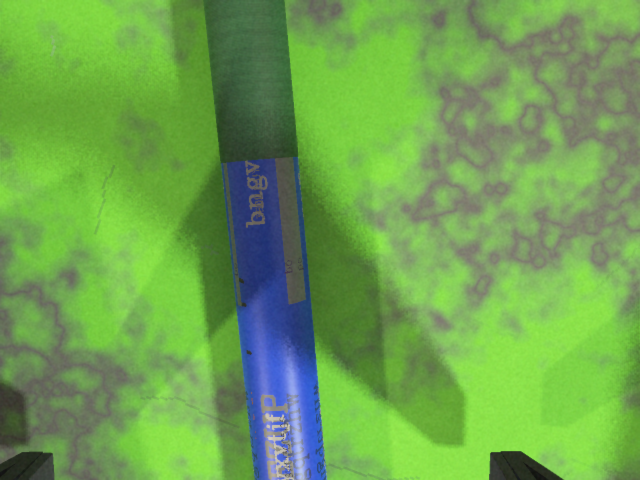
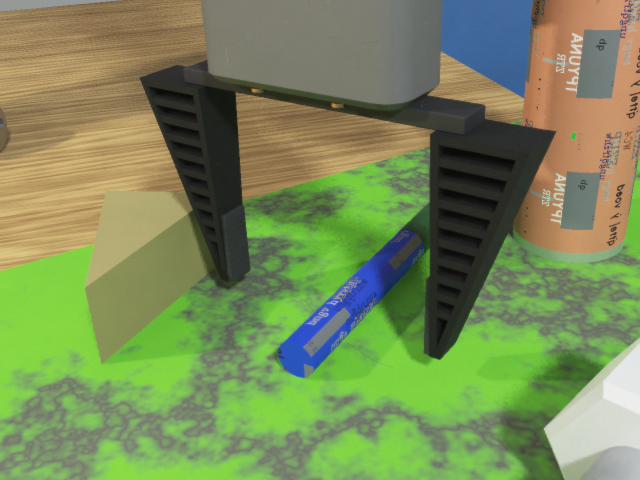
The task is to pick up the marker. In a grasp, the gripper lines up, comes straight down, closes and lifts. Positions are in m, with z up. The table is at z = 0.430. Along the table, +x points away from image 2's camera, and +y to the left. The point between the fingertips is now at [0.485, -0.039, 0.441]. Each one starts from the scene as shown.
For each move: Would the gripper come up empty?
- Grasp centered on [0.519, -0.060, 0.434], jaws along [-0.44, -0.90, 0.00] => No.
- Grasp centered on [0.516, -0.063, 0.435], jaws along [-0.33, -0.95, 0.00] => No.
